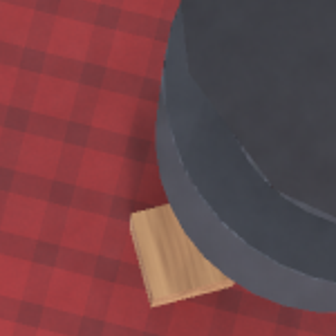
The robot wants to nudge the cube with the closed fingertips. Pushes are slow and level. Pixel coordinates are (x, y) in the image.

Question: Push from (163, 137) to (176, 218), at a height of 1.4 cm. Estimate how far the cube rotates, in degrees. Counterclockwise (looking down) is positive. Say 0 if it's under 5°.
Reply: 0
